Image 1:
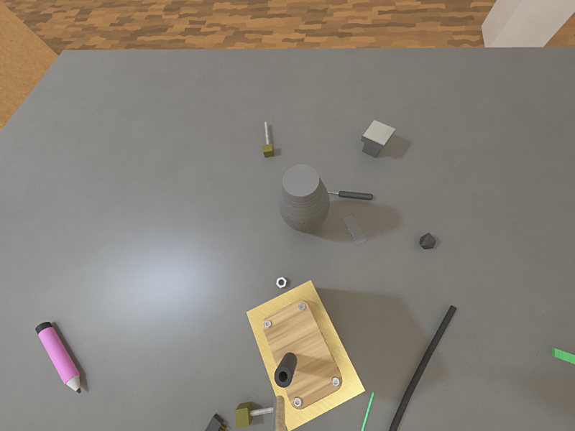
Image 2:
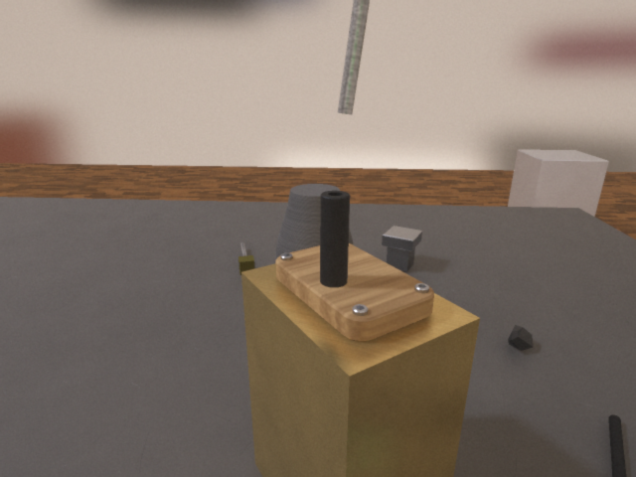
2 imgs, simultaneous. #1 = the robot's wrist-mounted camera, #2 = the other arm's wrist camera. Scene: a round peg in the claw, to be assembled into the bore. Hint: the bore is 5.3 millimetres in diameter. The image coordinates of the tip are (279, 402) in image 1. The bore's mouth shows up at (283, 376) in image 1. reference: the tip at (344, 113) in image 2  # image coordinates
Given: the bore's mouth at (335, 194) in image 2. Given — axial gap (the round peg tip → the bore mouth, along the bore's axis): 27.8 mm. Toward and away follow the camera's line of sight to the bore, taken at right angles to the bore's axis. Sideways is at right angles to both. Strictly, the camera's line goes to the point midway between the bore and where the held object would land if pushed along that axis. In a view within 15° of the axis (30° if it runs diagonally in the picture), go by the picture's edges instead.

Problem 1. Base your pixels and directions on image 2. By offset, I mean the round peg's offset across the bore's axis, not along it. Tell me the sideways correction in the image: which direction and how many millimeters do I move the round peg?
Left, 3 mm
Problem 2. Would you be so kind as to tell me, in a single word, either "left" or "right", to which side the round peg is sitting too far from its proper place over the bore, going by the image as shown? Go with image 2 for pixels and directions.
right
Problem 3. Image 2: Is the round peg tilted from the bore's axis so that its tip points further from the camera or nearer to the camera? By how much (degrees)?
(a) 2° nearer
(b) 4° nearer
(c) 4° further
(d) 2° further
b
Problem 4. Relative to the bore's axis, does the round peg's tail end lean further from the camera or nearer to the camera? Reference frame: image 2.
Further
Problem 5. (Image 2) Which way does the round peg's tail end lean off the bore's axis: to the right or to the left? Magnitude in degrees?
7° right
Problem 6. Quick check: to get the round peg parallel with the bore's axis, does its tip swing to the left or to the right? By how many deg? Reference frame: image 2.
7° right
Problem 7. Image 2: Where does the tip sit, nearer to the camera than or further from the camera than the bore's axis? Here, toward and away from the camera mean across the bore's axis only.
Nearer
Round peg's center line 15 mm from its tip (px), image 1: (278, 416)
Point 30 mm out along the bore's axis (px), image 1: (273, 398)
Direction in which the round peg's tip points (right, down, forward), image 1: [-0.02, 0.41, 0.91]
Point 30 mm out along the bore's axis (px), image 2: (336, 106)
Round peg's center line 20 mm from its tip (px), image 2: (354, 48)
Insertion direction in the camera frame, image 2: [0.00, 0.93, 0.36]
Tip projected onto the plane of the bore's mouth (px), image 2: (342, 195)
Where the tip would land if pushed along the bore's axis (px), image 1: (287, 381)
